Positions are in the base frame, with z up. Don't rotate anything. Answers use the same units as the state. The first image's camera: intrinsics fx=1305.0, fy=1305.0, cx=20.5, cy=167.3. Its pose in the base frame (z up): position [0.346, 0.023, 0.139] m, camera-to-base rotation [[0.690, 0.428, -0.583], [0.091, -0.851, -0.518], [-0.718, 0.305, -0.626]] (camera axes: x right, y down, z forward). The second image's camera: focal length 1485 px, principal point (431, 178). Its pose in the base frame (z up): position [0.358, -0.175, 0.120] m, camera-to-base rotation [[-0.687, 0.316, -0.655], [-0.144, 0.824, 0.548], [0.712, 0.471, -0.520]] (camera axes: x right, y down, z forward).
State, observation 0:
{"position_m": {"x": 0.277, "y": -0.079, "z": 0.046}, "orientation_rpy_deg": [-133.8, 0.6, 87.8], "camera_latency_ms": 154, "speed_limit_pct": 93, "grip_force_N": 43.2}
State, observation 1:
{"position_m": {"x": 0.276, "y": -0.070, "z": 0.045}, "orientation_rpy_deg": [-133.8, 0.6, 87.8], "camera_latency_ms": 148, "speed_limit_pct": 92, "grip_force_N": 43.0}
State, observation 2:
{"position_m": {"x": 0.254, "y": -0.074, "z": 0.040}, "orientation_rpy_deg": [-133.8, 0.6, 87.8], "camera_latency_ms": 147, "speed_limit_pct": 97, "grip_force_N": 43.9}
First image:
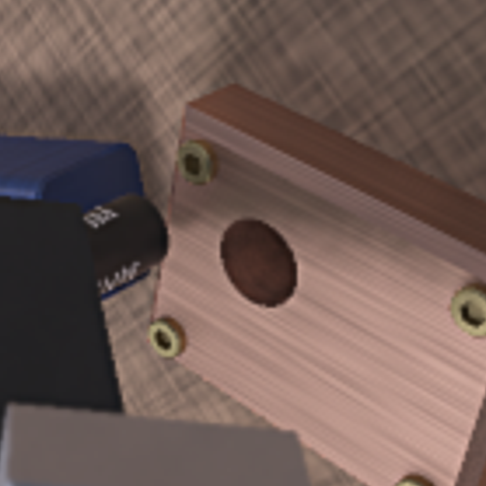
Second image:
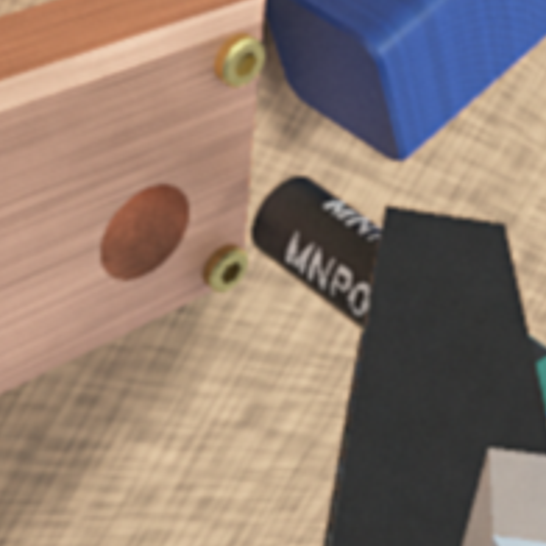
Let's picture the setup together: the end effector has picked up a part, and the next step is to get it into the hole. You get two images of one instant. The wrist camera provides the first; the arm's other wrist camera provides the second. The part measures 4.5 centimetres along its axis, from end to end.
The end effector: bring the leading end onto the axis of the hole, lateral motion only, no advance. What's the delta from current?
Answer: {"x": 0.015, "y": 0.000, "z": 0.000}

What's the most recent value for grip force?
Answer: 43.9 N

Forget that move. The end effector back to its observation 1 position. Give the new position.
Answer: {"x": 0.276, "y": -0.070, "z": 0.045}
